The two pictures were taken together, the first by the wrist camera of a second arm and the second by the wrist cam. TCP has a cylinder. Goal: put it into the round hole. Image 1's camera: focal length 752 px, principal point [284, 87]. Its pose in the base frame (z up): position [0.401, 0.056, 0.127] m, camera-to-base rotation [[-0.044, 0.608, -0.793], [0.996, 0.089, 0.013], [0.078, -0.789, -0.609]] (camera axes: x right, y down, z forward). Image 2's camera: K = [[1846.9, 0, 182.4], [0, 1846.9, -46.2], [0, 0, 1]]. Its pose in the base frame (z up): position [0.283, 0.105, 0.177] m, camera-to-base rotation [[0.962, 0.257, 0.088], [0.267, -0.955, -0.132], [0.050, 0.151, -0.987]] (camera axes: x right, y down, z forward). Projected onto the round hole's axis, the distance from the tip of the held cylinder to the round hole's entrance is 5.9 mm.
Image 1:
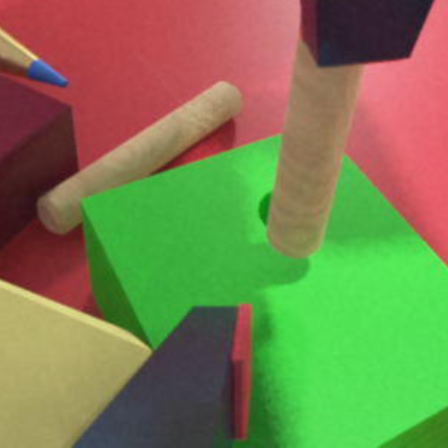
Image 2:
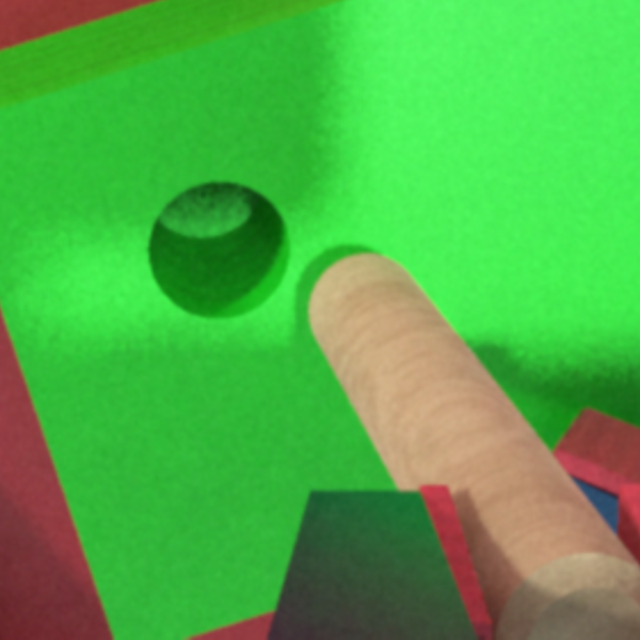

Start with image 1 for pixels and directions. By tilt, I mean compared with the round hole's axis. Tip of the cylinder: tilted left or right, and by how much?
Left by 3°

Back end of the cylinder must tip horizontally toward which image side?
Left

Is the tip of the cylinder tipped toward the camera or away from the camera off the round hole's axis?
away

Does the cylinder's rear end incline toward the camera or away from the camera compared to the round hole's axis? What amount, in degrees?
toward, 3°

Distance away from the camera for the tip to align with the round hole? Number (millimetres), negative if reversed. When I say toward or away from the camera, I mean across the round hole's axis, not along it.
11.7

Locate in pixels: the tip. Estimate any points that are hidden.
[293, 239]

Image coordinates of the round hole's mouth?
[291, 211]

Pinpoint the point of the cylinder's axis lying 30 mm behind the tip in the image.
[321, 103]

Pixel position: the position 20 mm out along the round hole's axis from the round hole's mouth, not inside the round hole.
[301, 127]

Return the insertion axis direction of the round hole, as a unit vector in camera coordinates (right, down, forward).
[-0.08, 0.79, 0.61]

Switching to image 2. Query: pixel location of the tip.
[362, 304]

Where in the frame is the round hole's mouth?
[219, 250]

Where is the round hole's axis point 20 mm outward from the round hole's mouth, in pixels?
[237, 333]

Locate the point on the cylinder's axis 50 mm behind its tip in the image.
[544, 580]

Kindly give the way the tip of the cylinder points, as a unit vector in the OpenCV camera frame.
[-0.11, -0.12, 0.99]

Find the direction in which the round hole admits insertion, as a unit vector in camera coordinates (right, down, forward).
[-0.05, -0.15, 0.99]

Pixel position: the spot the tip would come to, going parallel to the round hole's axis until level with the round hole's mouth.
[352, 281]

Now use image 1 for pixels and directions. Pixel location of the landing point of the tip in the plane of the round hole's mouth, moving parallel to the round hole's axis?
[290, 262]

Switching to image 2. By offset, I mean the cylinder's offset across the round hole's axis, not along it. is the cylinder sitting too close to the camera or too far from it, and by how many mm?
too far from the camera, 6.3 mm

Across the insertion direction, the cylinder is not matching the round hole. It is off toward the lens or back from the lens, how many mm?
Back from the lens, 6.3 mm.
